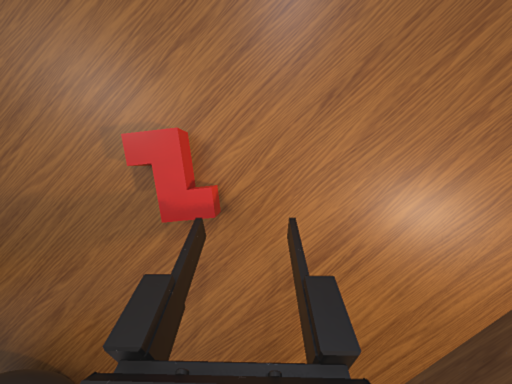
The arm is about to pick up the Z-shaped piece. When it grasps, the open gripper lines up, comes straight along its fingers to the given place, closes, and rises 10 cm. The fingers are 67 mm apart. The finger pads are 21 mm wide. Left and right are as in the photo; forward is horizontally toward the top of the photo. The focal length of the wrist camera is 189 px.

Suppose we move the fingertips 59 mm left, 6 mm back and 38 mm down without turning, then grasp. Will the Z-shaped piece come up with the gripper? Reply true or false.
true

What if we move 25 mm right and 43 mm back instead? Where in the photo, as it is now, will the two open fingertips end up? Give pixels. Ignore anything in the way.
(236, 276) and (316, 277)

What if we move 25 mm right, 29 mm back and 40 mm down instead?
(241, 241) and (305, 241)

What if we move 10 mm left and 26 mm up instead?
(178, 238) and (277, 238)

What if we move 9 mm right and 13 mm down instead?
(219, 221) and (295, 221)
